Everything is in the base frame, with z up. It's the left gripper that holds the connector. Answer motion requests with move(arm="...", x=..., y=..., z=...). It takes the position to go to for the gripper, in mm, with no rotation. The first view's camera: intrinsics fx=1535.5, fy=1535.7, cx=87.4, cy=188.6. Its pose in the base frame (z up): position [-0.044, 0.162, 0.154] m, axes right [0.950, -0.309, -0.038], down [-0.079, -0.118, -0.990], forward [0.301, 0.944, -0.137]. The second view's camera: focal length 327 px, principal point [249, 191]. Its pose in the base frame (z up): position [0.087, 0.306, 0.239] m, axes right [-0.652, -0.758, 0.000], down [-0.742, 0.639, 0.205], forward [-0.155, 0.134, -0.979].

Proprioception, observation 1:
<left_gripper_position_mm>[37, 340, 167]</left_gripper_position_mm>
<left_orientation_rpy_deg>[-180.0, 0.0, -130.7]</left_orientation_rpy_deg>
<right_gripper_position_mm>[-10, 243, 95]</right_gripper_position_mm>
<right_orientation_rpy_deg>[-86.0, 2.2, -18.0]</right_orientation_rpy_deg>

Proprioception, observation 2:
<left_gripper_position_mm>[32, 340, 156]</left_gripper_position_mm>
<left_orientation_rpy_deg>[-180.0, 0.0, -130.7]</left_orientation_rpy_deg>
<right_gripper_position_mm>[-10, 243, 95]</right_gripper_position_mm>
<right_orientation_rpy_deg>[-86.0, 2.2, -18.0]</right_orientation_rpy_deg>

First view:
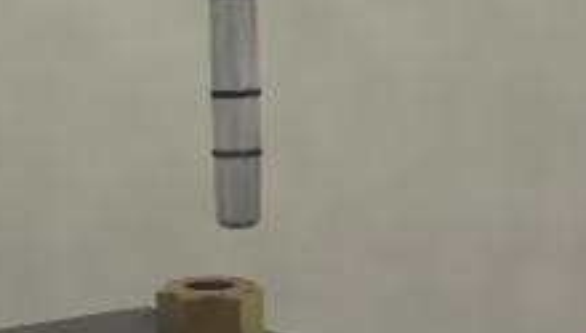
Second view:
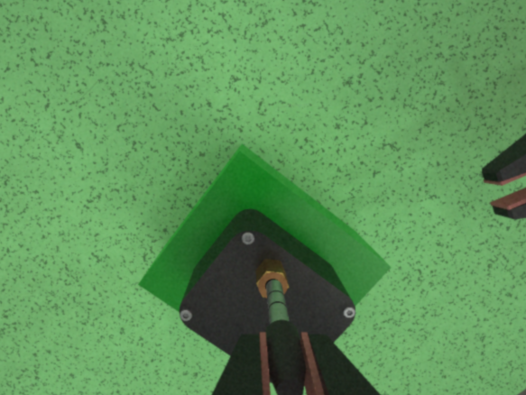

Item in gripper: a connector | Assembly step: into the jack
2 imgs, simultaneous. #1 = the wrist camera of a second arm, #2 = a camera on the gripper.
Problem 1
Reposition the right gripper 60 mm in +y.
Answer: move(arm="right", x=-10, y=303, z=95)
